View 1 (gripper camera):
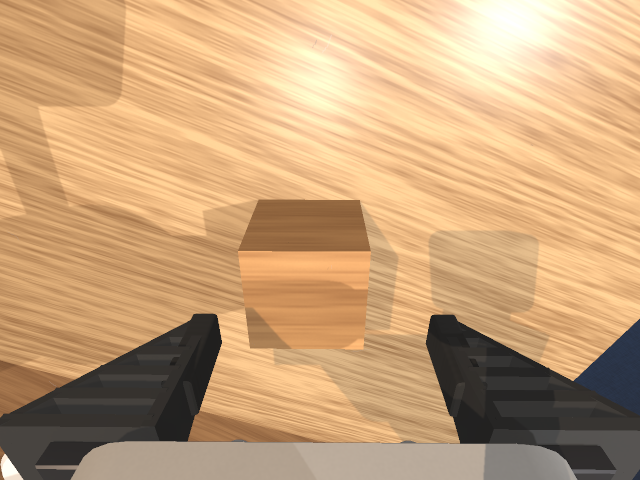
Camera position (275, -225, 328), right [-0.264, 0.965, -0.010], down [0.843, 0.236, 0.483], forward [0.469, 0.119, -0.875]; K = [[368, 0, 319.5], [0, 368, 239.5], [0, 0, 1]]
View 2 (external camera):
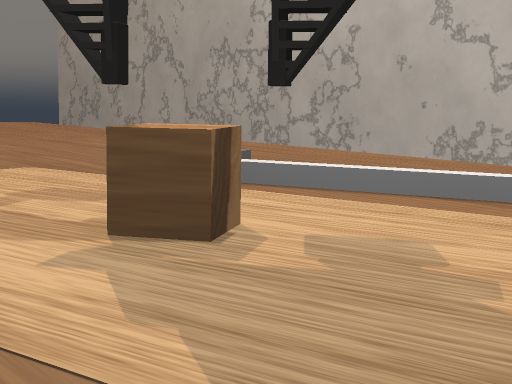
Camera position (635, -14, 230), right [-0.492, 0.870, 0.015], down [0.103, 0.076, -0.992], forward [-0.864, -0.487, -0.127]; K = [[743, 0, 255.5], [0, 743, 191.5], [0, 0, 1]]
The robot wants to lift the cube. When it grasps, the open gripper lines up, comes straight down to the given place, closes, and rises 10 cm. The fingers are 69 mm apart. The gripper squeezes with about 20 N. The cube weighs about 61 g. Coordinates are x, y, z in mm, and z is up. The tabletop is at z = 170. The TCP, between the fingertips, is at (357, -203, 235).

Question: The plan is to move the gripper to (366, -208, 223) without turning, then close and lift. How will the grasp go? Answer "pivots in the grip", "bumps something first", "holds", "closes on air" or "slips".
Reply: closes on air

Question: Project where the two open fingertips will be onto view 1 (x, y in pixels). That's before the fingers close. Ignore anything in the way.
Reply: (209, 321) and (395, 321)

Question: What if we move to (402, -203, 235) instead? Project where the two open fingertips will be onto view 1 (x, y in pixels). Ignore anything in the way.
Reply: (204, 413) and (380, 414)

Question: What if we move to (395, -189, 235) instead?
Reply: (240, 408) and (420, 409)
